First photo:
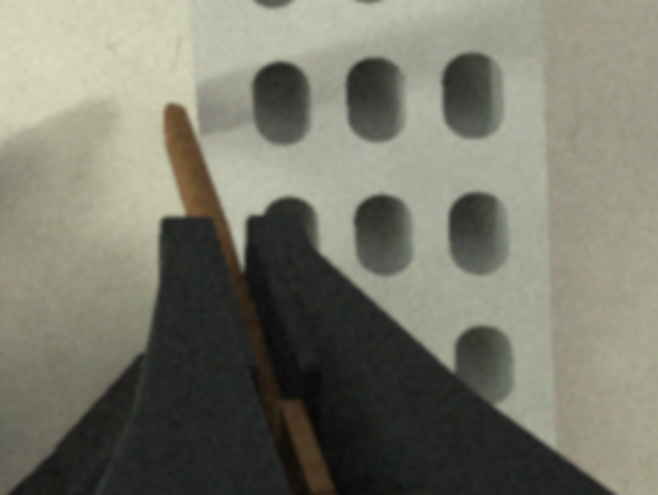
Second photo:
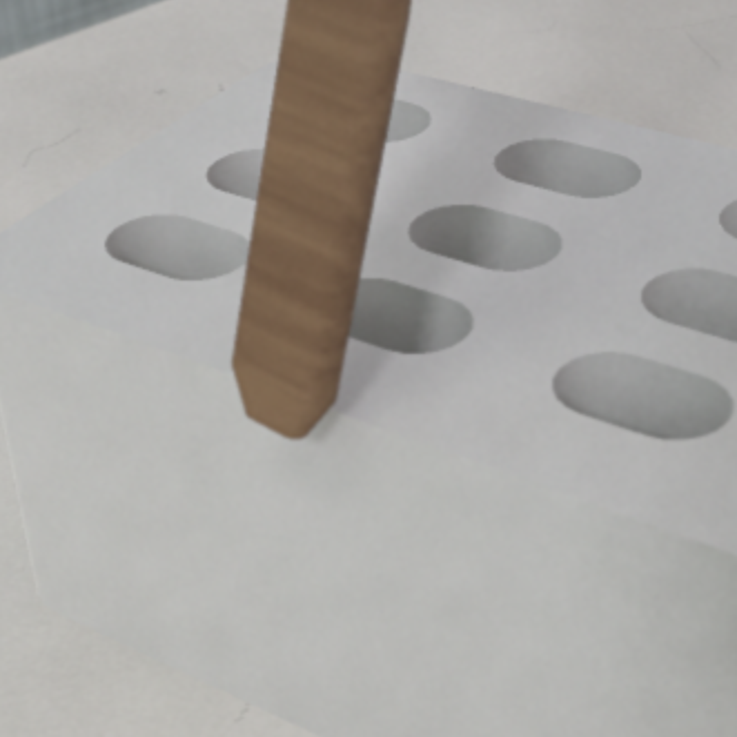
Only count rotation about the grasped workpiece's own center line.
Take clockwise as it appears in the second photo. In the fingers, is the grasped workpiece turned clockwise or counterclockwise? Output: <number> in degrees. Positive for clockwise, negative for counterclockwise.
-4

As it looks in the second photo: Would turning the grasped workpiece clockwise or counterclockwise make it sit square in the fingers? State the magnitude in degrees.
4 deg clockwise

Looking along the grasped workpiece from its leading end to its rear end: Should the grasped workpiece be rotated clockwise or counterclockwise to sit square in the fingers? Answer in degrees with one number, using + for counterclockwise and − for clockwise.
4
